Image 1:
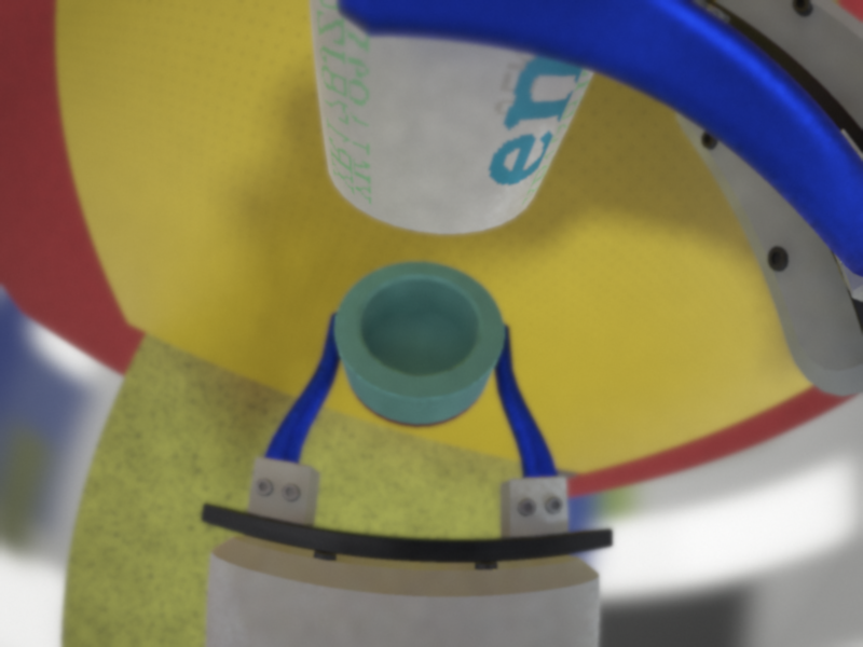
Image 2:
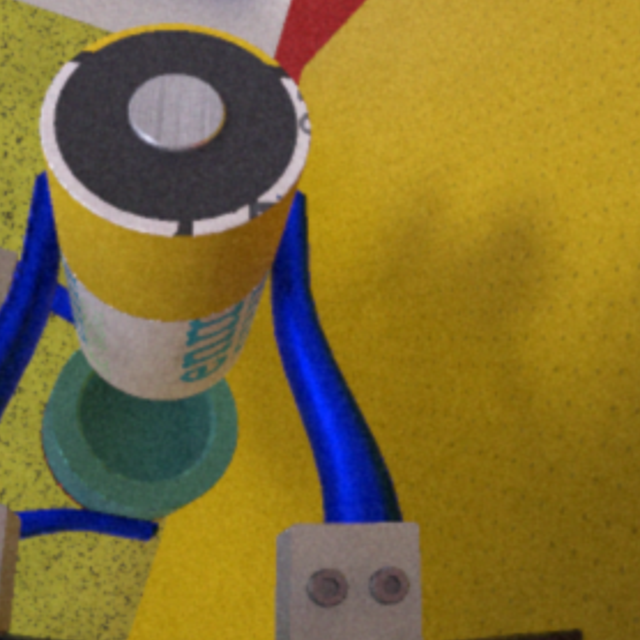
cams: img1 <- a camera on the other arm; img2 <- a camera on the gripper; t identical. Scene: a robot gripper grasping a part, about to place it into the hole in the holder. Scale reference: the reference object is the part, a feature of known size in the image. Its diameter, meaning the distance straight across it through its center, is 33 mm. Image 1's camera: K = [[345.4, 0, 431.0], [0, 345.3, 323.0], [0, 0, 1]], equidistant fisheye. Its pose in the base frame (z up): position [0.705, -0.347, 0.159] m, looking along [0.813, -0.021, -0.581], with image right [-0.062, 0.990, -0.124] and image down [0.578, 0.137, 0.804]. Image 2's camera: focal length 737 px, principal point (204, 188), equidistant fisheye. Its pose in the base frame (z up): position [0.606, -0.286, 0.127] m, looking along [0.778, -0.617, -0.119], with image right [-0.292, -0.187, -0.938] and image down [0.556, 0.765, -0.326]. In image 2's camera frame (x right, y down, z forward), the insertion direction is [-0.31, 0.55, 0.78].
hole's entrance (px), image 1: (420, 319)
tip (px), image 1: (435, 153)
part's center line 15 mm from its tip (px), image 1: (449, 68)
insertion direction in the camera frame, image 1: [-0.06, 0.59, 0.80]
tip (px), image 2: (162, 318)
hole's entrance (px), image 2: (147, 415)
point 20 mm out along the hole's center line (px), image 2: (167, 391)
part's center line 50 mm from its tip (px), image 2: (172, 167)
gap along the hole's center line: 58.2 mm
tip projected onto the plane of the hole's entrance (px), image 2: (103, 407)
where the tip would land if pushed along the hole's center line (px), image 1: (419, 353)
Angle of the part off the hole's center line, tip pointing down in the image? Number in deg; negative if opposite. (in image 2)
-2
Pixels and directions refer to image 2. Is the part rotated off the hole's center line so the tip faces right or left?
right
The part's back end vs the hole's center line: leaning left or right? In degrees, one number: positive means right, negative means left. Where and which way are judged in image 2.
-14
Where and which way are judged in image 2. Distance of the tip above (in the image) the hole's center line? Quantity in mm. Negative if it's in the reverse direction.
0.8
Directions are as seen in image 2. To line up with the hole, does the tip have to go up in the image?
no
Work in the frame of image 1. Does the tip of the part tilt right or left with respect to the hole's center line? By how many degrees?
left, 3°
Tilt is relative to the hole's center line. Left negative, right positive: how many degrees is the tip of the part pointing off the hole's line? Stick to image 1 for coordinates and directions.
-3°
